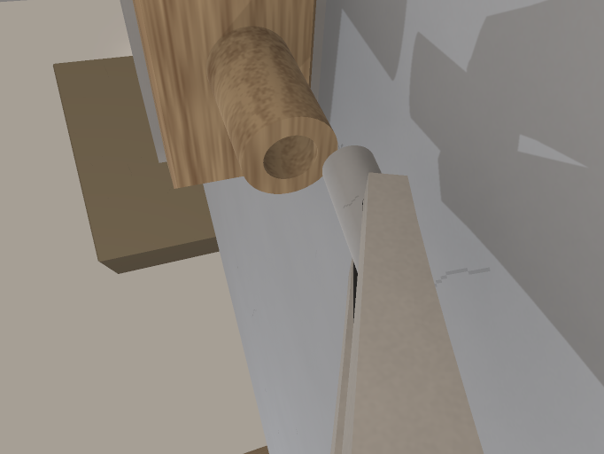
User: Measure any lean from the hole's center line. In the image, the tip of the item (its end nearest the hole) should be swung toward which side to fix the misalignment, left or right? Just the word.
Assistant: left

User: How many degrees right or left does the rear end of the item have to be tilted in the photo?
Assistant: 4° right.

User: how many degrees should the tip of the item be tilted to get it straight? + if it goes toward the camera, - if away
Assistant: +4°

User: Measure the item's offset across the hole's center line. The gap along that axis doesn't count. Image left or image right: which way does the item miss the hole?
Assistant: Image right
